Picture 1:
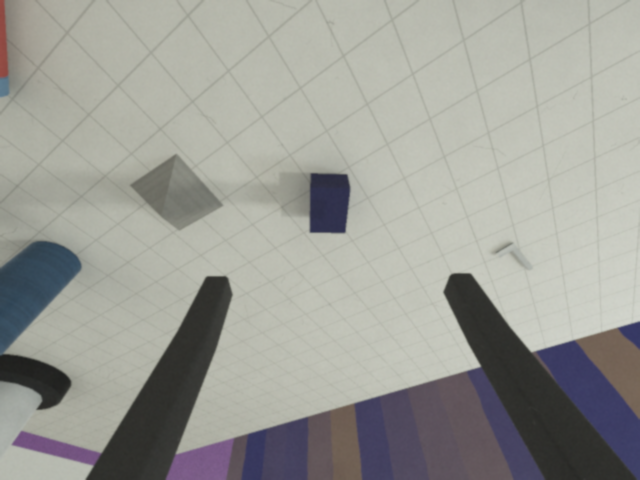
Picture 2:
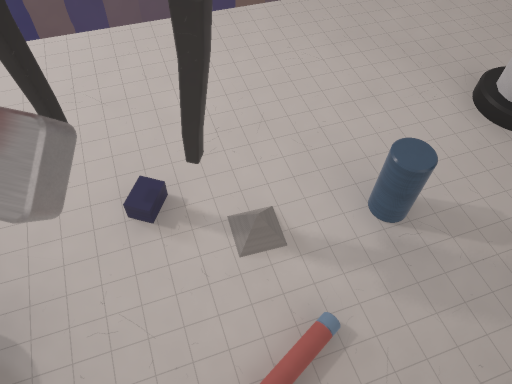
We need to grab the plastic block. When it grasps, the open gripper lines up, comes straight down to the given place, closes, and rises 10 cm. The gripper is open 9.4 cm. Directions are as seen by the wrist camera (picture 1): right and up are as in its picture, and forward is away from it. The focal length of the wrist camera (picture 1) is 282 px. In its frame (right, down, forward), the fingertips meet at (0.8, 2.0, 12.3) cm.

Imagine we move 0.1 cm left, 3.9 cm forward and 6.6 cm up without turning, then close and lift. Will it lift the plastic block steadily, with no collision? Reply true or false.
false
